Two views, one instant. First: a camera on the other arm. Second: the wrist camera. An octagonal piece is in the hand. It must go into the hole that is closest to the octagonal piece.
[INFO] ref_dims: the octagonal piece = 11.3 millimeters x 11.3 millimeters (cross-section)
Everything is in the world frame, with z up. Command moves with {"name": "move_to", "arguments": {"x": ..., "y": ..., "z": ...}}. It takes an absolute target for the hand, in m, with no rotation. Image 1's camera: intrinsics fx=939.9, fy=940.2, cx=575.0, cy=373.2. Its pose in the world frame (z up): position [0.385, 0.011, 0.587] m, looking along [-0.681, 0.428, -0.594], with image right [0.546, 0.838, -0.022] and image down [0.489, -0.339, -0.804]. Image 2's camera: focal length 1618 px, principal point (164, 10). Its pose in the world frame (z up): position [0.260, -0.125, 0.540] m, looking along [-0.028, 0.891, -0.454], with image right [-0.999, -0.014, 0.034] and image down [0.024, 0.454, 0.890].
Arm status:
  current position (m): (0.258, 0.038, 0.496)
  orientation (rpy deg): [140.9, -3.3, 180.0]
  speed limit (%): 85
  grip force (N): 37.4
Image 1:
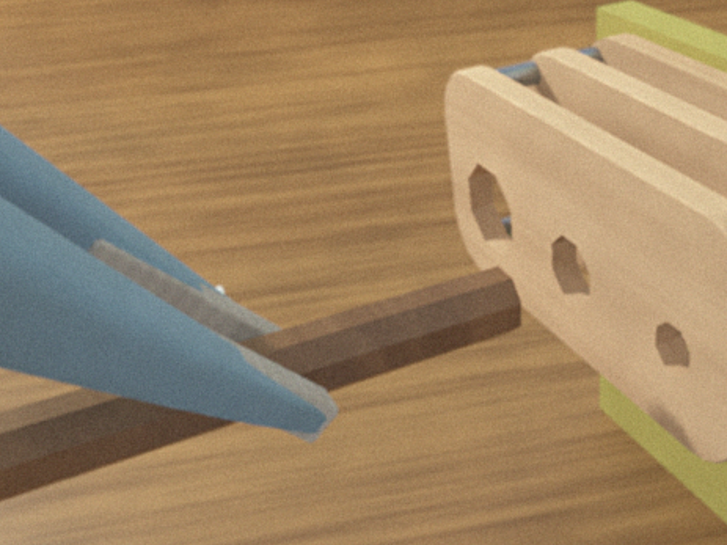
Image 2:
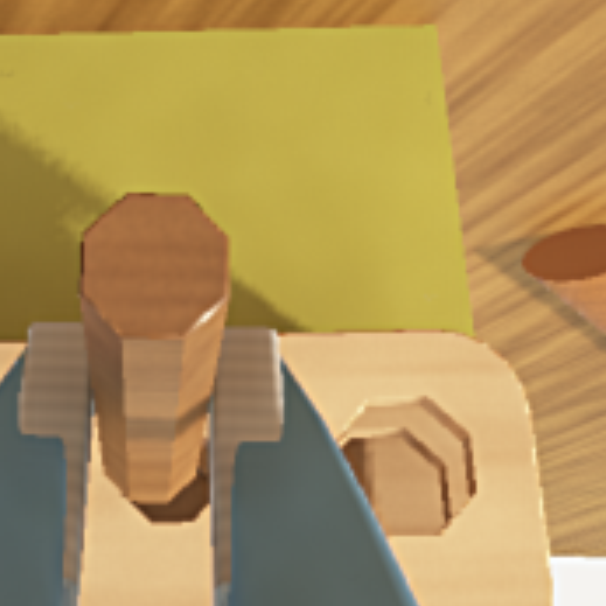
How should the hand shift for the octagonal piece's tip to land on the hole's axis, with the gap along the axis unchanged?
{"name": "move_to", "arguments": {"x": 0.255, "y": 0.038, "z": 0.495}}
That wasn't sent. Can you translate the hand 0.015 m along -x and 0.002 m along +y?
{"name": "move_to", "arguments": {"x": 0.243, "y": 0.040, "z": 0.496}}
